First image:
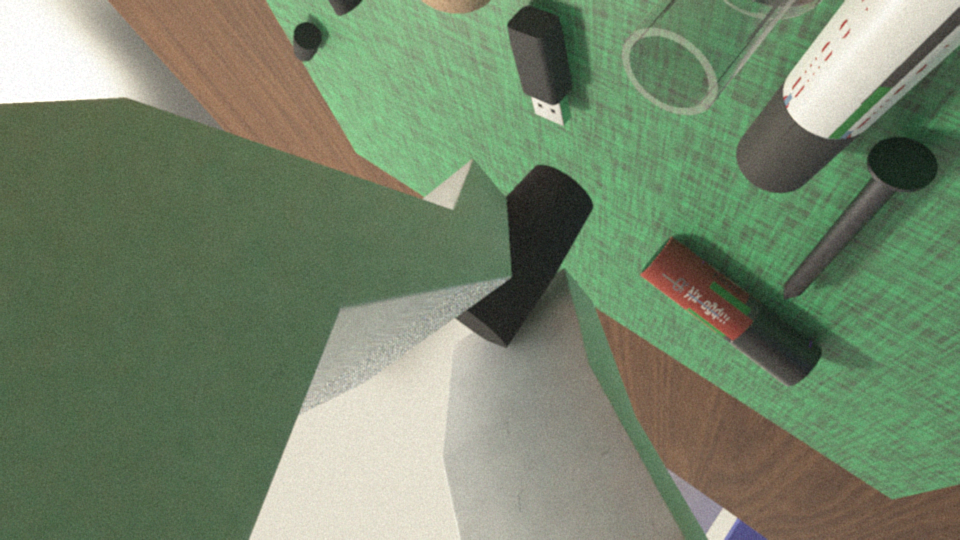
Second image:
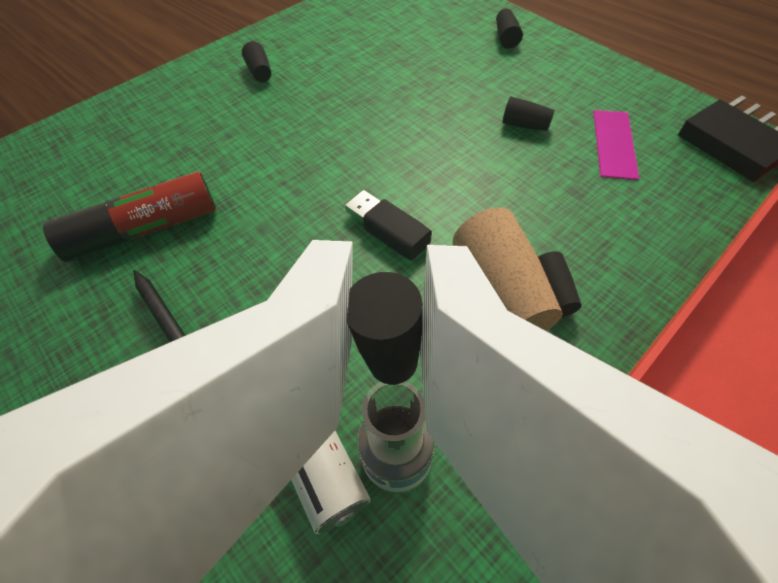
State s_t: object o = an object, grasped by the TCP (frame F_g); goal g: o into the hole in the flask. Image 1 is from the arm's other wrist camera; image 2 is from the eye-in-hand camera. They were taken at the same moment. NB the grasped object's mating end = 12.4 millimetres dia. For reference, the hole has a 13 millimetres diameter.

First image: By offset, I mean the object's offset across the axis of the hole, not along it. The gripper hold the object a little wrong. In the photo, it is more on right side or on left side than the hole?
Left side

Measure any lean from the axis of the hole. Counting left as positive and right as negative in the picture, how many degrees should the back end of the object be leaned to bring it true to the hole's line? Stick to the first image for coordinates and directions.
2.8°

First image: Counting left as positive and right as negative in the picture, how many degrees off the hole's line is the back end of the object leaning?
-2.8°

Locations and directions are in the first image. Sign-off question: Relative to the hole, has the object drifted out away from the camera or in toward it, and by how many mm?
Out away from the camera, 1.6 mm

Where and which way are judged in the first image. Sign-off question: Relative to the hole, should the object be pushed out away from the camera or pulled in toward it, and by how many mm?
In toward the camera, 1.6 mm
